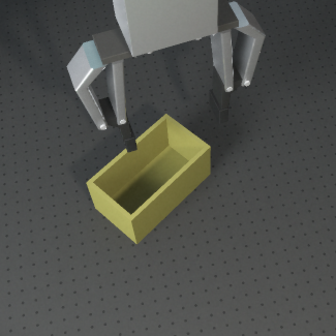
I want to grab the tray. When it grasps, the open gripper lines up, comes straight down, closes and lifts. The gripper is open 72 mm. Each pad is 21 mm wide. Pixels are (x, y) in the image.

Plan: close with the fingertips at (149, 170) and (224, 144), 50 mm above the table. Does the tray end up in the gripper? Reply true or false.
false
